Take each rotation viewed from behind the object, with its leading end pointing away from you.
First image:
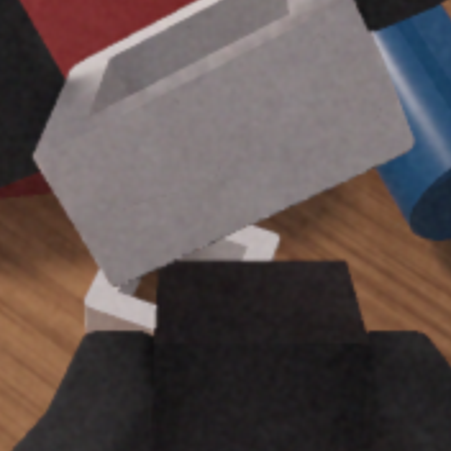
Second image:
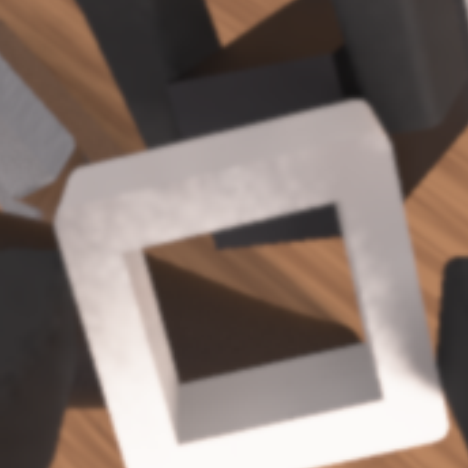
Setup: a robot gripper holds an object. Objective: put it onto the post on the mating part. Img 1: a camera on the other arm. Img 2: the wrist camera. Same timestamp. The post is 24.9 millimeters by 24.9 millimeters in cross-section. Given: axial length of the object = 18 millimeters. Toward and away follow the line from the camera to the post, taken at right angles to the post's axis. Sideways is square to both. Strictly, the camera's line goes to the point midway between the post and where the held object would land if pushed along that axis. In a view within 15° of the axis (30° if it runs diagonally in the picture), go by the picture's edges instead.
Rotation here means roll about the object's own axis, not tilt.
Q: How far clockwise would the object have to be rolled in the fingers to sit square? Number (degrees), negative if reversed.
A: 15
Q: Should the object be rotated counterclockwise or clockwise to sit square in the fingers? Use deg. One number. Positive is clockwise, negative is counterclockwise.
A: 15
